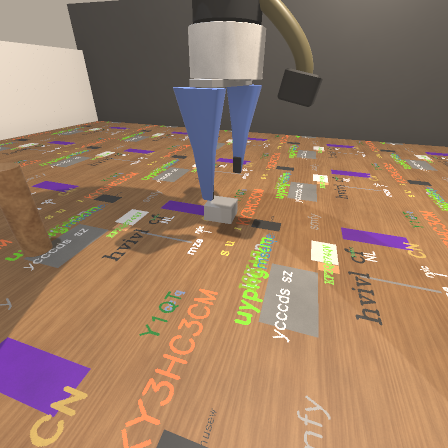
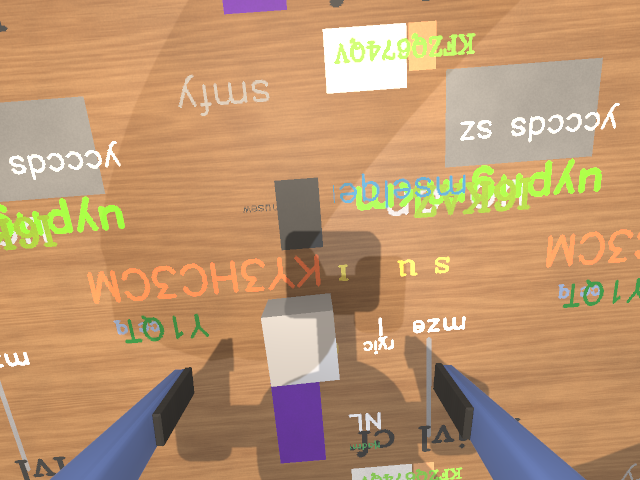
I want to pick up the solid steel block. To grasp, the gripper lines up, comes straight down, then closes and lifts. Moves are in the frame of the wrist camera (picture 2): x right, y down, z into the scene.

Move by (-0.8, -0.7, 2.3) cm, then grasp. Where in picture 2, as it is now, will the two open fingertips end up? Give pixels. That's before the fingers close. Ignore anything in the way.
(200, 337) and (393, 334)

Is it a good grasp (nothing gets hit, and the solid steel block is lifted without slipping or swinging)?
No.

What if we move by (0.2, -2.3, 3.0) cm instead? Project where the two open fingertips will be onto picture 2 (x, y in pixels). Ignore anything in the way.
(228, 296) and (411, 294)

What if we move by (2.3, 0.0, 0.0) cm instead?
(260, 379) and (499, 375)

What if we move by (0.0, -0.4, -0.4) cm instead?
(187, 375) and (439, 371)

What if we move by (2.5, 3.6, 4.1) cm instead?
(282, 411) and (449, 407)

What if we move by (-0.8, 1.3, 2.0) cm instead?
(197, 387) and (395, 383)

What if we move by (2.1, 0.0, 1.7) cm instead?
(263, 358) and (467, 355)
